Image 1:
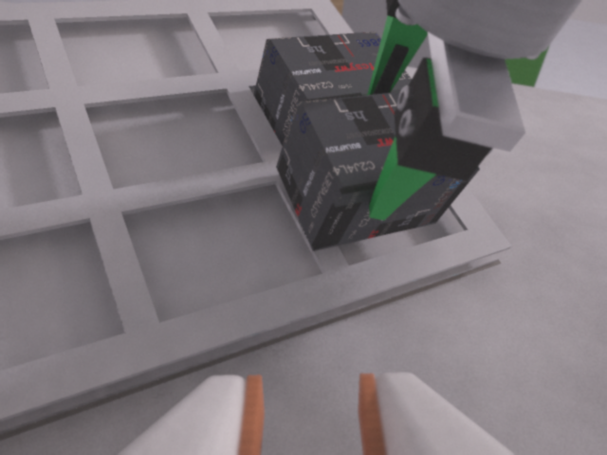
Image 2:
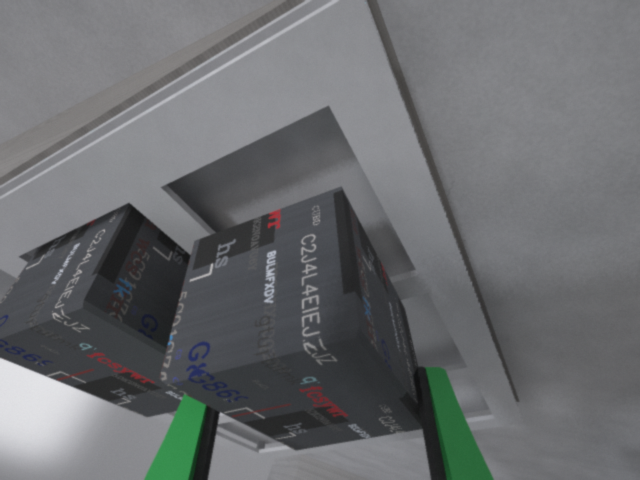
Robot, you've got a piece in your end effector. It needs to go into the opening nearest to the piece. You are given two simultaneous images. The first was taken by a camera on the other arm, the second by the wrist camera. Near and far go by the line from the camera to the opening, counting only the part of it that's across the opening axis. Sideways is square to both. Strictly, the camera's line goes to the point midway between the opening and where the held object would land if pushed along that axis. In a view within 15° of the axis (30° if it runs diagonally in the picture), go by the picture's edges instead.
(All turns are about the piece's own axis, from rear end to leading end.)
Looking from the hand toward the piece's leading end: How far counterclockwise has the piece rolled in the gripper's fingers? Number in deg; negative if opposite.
26
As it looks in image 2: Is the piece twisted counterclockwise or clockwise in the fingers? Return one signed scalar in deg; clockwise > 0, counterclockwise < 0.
-26
